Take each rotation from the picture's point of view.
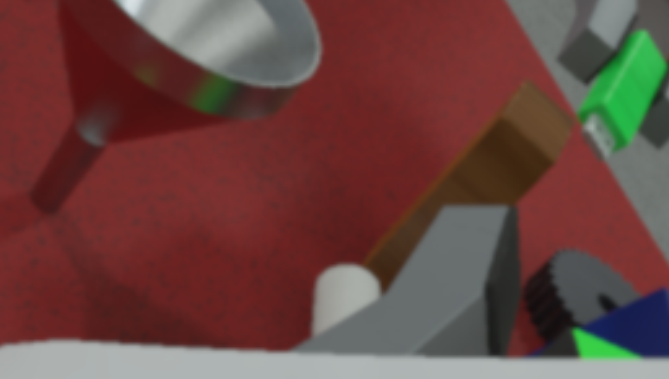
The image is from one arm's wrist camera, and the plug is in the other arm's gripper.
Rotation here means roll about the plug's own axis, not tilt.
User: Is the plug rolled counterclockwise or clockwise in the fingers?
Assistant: Clockwise
